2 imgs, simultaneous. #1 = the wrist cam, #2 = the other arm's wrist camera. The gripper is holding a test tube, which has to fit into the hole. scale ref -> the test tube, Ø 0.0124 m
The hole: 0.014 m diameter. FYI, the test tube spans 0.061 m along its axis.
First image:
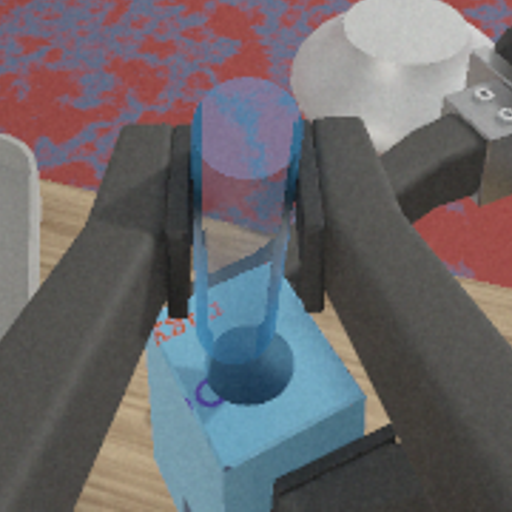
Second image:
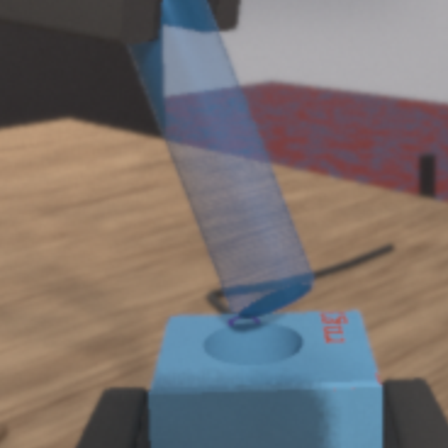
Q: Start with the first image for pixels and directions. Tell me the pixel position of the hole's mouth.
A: (249, 363)

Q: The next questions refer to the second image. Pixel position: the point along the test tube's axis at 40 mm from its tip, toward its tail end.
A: (171, 33)

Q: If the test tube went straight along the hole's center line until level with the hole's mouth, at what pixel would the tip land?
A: (276, 340)

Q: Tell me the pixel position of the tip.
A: (275, 300)

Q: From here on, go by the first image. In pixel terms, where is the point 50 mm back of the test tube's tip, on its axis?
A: (244, 171)

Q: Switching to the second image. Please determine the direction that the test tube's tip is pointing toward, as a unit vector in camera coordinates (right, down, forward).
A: [0.36, 0.93, 0.03]

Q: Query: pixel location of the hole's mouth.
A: (253, 342)

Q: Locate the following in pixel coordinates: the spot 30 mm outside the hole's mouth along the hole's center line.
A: (249, 132)

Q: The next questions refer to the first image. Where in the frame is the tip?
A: (235, 322)

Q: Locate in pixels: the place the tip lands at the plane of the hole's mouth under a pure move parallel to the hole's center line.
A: (236, 349)

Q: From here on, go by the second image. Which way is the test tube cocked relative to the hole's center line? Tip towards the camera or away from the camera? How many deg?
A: Towards, 8°

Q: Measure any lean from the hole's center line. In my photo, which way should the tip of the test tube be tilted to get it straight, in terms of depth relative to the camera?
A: Away from the camera
